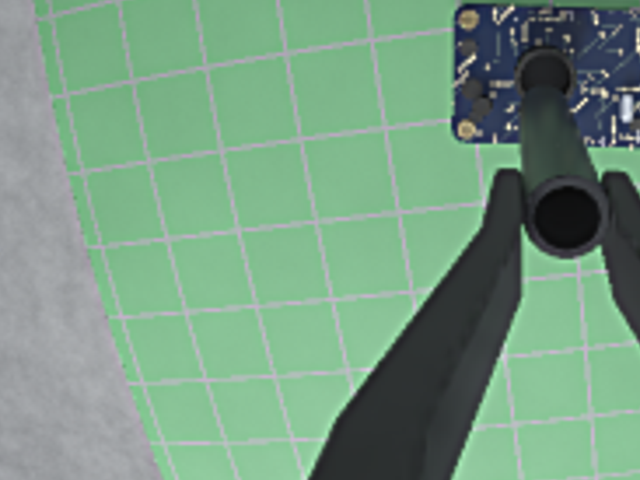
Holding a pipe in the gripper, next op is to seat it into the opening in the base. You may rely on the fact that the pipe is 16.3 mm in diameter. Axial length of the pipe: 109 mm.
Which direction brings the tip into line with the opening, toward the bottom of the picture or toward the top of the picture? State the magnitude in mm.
Up, 8 mm
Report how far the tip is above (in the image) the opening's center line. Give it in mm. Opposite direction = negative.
-8
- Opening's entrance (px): [545, 79]
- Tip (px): [544, 110]
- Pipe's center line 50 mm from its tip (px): [551, 145]
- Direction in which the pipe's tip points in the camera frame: [0.01, -0.30, 0.95]
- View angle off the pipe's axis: 11°
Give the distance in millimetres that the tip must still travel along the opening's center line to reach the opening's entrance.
Hard to tell when looking along the axis: about 13 to 40 mm. A side view would help.
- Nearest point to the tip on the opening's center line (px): [548, 86]
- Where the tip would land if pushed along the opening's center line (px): [541, 101]
